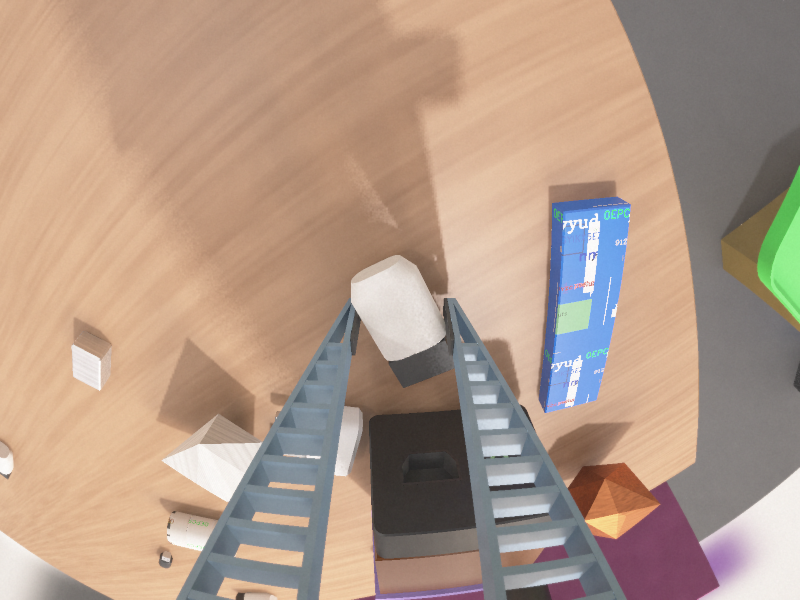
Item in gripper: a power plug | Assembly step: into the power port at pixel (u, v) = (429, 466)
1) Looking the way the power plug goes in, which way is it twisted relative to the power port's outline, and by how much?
Clockwise, 5°
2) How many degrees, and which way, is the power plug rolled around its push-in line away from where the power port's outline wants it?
5° clockwise.
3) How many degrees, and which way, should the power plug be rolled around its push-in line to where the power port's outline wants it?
5° counterclockwise.
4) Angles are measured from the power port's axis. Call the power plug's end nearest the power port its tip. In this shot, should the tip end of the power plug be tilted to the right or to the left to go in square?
It should be tilted to the left.
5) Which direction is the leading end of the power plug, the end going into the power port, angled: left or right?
right
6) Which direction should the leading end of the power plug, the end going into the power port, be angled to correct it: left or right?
left
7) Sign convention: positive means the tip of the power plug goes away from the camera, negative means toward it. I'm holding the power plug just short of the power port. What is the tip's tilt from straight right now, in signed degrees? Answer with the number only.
-5
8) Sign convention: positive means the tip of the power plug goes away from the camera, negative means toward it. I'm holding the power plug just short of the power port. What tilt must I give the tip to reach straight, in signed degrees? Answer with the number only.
5
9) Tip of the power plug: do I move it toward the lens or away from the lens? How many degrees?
Away from the lens, 5°
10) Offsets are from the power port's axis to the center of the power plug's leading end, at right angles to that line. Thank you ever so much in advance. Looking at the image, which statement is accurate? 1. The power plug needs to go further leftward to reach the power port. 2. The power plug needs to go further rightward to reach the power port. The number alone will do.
2
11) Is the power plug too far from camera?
Yes
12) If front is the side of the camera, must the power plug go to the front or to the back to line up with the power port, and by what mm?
To the front, 17.8 mm.
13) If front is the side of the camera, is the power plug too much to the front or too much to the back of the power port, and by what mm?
Too much to the back, 17.8 mm.
